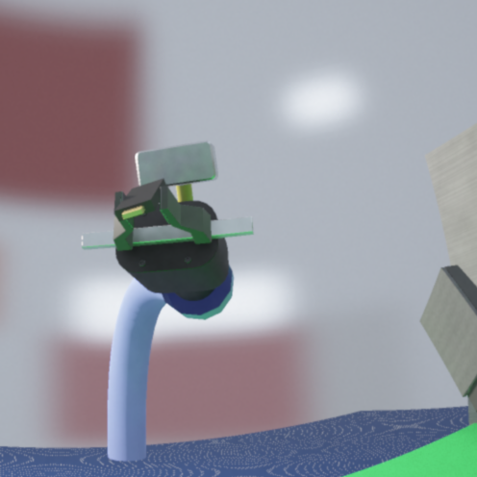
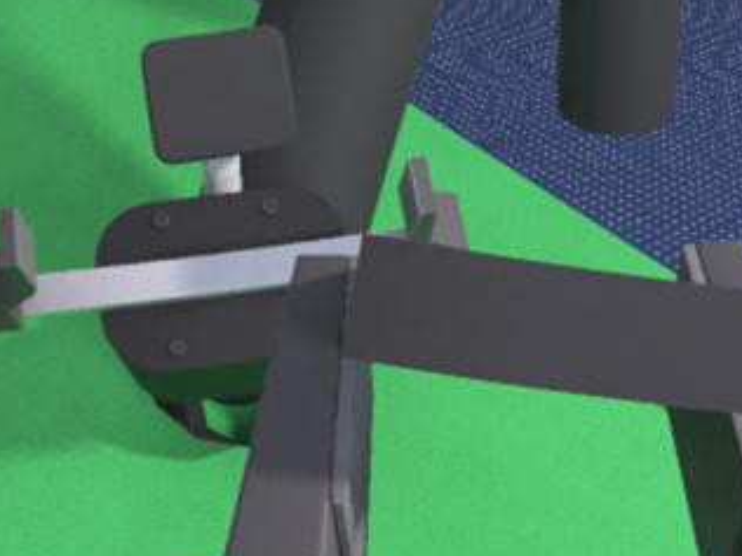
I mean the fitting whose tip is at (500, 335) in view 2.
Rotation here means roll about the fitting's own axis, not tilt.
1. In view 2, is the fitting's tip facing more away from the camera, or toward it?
away
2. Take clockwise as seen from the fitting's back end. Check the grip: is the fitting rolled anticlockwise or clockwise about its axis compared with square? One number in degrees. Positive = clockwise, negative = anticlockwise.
11
